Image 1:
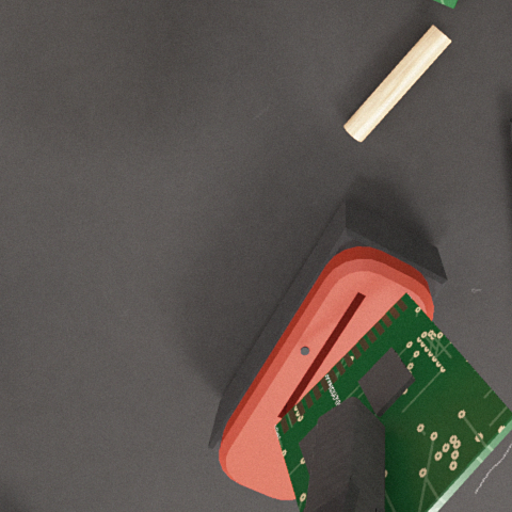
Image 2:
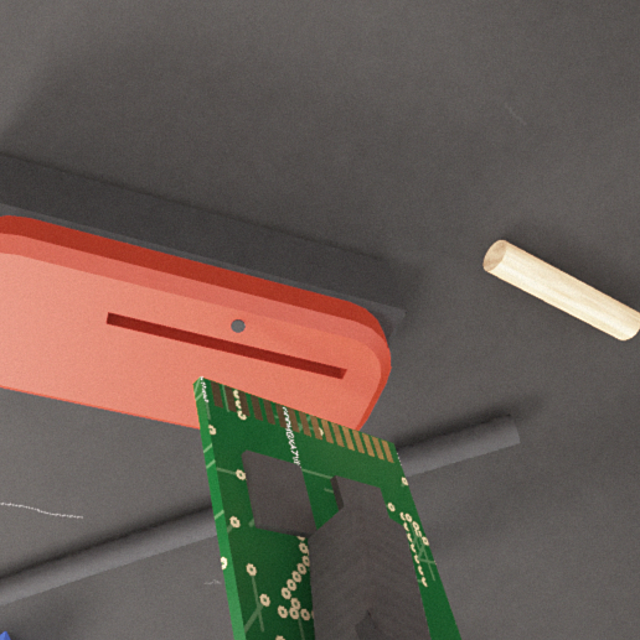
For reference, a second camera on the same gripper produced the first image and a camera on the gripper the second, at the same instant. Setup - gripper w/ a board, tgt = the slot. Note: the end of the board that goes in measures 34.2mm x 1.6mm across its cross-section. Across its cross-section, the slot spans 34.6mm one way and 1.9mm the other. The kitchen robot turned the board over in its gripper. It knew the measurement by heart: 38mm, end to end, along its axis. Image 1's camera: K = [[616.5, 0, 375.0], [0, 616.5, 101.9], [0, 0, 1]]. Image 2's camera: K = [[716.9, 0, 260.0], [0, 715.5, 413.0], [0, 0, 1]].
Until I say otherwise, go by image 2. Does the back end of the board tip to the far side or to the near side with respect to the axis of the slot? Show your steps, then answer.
If it were straight, the board would be seen about 40° from end-on
It's seen about 56° from end-on
Its back end leans 56 - 40 = 16° to the far side, so its leading end points to the near side
Answer: far side
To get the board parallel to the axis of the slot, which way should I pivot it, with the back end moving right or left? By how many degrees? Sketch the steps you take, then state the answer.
Leading end at [303, 415]
10 mm back along its center line: [320, 481]
If it were straight, that would be at [310, 468]
The difference has a component of 10.6 px right
At about 8.29 px/mm, that's 10.6 / 8.29 = 1.3 mm
Its back end leans asin(1.3 / 10) = 7° that way, so its leading end points left
Answer: 7° left
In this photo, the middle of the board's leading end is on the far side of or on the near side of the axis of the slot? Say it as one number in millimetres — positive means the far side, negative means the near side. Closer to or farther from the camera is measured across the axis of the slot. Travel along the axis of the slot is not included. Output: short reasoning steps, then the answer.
Image 2: leading end at [303, 415], slot at [230, 347]
Image 1: leading end at [344, 359], slot at [320, 357]
Let g be the gap along the axis, d the offset away from image 2's camera, and s the offset to the right in image 2
s ≈ 9.1 mm
In image 2 it looks 8.9 mm out along the axis: 0.56 g + 0.83 d - 0.07 s = 8.9
In image 1 it looks 4.4 mm across the axis (right is positive): 0.99 d + 0.11 s = 4.4
Solving: g = 11.9 mm, d = 3.4 mm
Answer: 3.4
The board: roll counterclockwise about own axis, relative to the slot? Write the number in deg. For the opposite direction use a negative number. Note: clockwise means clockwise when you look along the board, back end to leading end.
-20
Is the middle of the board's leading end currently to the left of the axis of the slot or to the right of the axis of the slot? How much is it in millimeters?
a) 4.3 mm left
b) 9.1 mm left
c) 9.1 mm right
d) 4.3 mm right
c
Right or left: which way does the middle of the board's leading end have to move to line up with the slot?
left
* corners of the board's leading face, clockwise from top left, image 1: [405, 291], [410, 296], [279, 430], [274, 425]
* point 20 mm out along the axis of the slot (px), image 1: [317, 430]
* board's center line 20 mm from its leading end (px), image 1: [381, 428]
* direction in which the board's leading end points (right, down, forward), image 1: [-0.34, -0.16, 0.93]
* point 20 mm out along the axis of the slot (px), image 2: [231, 442]
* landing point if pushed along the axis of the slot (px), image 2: [296, 362]
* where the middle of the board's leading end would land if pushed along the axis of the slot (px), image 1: [343, 322]
